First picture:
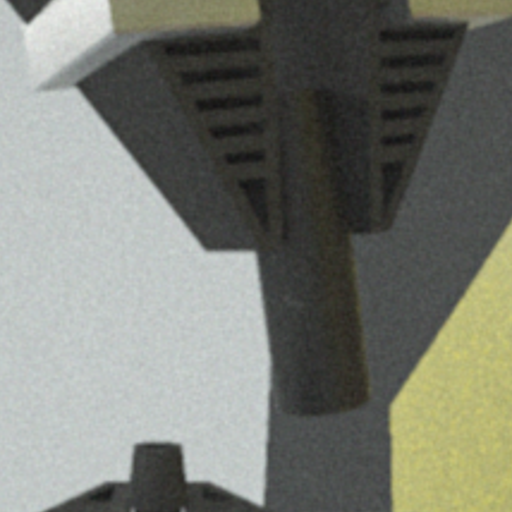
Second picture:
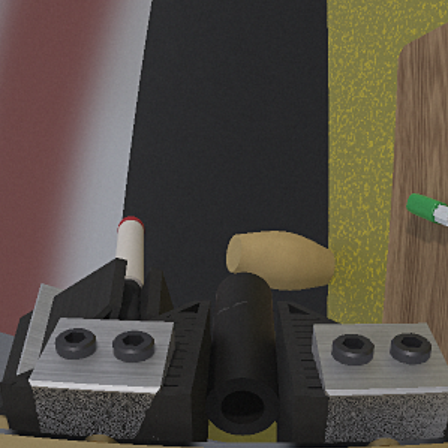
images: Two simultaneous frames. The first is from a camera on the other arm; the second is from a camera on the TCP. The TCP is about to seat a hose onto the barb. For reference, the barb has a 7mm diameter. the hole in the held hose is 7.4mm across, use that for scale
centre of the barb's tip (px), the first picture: [157, 445]
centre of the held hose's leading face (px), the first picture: [323, 405]
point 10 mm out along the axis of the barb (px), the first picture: [157, 355]
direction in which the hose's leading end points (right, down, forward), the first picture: [0.15, 0.98, 0.15]
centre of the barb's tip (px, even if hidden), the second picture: [126, 346]
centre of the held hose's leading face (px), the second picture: [244, 296]
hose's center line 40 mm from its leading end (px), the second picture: [242, 405]
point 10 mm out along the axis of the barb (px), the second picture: [125, 371]
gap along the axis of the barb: 1 mm
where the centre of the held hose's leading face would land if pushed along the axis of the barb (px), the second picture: [243, 294]
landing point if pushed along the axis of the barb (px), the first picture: [323, 413]
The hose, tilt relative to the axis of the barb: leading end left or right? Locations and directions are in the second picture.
right
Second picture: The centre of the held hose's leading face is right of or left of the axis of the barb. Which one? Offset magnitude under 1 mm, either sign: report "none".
right
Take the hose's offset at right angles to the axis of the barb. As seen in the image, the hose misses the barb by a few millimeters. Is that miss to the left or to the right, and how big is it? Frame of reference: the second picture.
To the right, 28 mm
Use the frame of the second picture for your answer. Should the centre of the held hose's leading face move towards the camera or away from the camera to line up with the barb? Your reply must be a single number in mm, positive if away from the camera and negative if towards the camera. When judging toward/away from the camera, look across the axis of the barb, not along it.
10
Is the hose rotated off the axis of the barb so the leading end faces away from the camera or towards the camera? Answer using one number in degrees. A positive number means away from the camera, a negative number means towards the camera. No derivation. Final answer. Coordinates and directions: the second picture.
1
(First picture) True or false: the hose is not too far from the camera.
False
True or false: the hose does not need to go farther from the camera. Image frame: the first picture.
True
